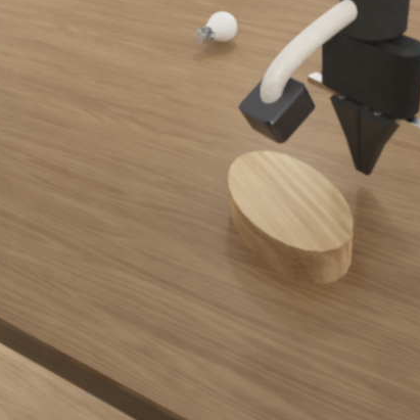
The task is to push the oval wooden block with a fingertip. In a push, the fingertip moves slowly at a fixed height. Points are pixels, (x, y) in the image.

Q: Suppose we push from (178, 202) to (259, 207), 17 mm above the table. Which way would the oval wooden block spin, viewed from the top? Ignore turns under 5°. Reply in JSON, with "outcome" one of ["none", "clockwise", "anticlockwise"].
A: {"outcome": "none"}
